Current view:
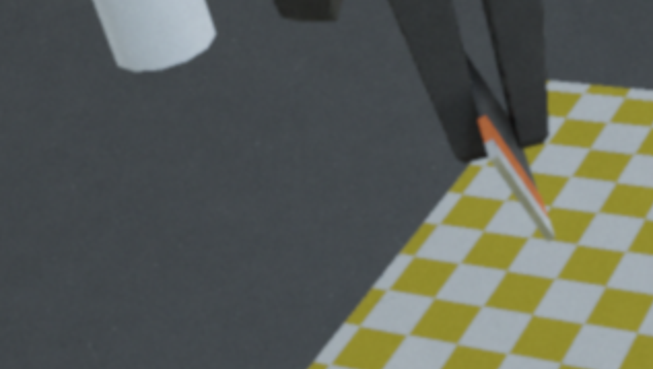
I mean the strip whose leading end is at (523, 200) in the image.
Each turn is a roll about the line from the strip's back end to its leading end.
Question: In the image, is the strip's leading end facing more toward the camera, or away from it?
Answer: Toward
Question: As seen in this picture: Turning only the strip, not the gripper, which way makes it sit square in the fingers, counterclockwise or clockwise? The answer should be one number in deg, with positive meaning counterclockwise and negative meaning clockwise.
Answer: -18
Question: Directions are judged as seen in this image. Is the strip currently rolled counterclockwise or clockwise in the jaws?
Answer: Counterclockwise
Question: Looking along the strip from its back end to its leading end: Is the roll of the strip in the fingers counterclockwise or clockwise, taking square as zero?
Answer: Clockwise
